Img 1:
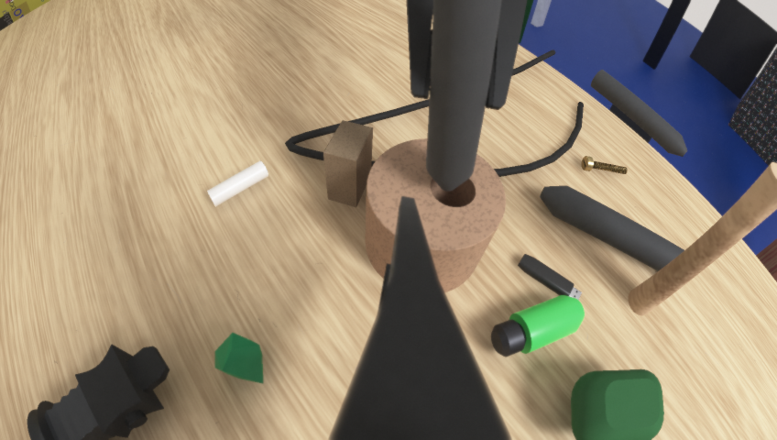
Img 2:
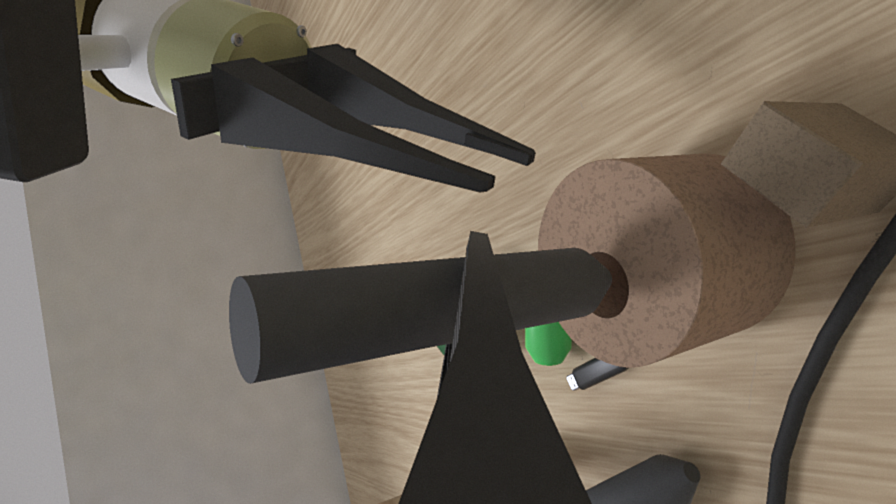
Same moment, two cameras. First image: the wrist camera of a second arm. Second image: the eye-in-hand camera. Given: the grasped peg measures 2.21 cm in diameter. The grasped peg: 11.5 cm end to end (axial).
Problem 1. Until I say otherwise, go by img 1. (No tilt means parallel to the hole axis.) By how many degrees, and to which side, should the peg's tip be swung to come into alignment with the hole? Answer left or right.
6 degrees, left
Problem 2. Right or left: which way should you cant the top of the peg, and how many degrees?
Right, 6 degrees
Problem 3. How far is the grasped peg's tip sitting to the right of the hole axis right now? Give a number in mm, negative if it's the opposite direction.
-3
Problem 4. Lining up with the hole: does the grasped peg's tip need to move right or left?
Right
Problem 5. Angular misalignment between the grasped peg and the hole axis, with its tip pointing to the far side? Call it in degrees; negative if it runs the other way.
-1
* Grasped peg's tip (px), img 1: (447, 185)
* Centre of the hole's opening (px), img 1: (453, 188)
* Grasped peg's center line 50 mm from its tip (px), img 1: (457, 100)
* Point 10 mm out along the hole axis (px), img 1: (457, 175)
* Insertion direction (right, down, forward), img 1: [-0.06, 0.56, 0.83]
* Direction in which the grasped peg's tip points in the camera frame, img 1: [0.03, 0.59, 0.81]
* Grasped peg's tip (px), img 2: (602, 278)
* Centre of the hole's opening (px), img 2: (601, 285)
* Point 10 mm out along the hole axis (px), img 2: (580, 290)
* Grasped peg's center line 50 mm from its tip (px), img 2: (486, 295)
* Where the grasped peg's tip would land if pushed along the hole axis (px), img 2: (605, 277)
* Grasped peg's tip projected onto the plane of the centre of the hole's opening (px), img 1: (446, 187)
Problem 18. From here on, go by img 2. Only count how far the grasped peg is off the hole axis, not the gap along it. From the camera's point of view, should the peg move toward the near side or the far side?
Toward the far side.
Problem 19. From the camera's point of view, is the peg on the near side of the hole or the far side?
The near side.
